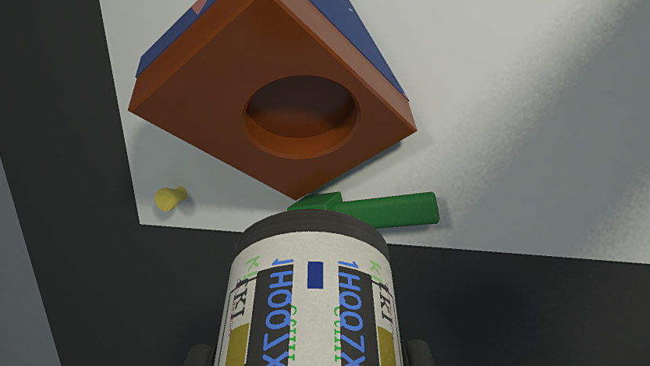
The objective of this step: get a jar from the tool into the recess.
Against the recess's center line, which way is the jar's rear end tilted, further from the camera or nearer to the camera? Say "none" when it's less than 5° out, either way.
nearer

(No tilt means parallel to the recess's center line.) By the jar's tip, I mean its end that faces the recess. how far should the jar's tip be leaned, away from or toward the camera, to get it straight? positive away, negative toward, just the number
-6°

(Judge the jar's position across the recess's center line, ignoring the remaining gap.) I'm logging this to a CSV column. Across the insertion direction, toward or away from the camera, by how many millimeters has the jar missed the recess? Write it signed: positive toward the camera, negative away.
17

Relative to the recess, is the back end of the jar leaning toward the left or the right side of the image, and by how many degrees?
Toward the left side, 5 degrees

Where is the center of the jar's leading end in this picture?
(311, 252)

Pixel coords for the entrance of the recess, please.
(302, 121)

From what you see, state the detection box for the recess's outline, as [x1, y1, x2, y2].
[245, 78, 357, 157]

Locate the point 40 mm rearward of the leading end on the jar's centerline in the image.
(309, 351)

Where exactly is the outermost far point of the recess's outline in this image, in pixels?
(305, 156)

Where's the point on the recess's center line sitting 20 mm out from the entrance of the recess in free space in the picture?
(304, 147)

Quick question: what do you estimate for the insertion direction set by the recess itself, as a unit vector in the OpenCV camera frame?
[-0.11, -0.77, 0.63]

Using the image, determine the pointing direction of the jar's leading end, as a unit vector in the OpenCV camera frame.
[-0.02, -0.70, 0.72]

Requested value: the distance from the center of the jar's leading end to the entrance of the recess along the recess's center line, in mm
93 mm

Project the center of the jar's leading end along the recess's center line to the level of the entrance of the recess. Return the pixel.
(299, 101)

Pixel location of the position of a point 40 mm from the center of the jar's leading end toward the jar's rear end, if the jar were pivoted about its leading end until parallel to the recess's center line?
(320, 354)
